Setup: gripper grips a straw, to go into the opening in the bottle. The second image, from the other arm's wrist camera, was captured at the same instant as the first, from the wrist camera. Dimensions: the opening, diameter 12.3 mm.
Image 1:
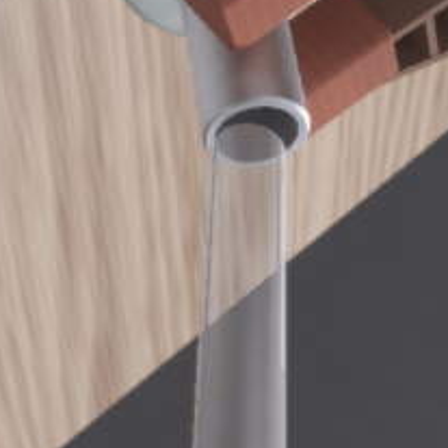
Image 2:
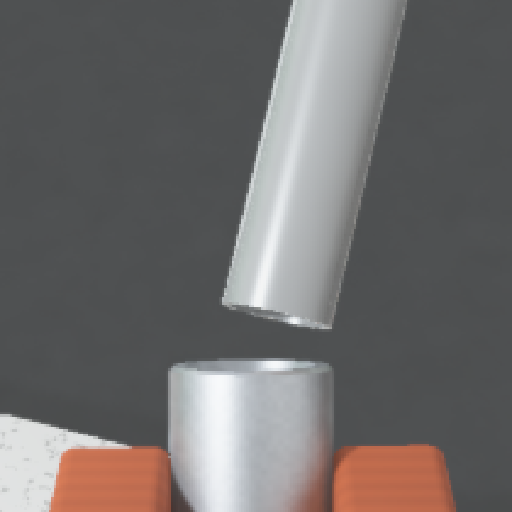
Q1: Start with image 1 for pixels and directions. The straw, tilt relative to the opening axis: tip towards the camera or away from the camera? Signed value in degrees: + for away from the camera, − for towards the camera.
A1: 13
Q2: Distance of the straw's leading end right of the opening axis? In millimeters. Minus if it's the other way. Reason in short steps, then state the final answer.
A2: Tip at [247, 153], opening at [256, 135]
Gap along the axis ≈ 4.5 mm
Pushed straight in, it lands at [242, 127]
Its miss has a component of 12.7 px left
Scale that way ≈ 7.06 px/mm
Offset = 12.7 / 7.06 = 1.8 mm
Final answer: -1.8
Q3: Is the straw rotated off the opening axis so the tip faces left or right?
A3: Right
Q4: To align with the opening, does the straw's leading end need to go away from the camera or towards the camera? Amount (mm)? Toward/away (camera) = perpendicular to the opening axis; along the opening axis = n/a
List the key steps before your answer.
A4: Image 1: tip at [247, 153], opening at [256, 135]
Image 2: tip at [276, 316], opening at [250, 365]
Let g be the gap along the axis, d the offset away from image 1's camera, and s the offset to the right in image 1
s ≈ -1.8 mm
In image 1 it looks 2.2 mm out along the axis: 0.79 g + 0.61 d = 2.2
In image 2 it looks 2.5 mm across the axis (right is positive): -0.99 d - 0.11 s = 2.5
Solving: g = 4.6 mm, d = -2.3 mm
Final answer: 2.3 mm away
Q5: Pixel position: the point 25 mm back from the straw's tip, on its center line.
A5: [243, 285]
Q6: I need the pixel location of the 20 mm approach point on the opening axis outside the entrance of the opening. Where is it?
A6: [279, 252]
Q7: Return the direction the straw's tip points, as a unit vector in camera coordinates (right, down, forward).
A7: [0.03, -0.81, 0.59]
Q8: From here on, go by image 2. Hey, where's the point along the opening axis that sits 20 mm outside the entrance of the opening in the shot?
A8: [249, 150]
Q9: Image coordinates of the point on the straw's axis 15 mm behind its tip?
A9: [312, 163]
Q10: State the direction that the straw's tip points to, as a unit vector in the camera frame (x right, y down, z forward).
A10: [-0.23, 0.97, -0.02]
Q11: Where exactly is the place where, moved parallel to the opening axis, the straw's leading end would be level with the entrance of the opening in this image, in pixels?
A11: [276, 363]
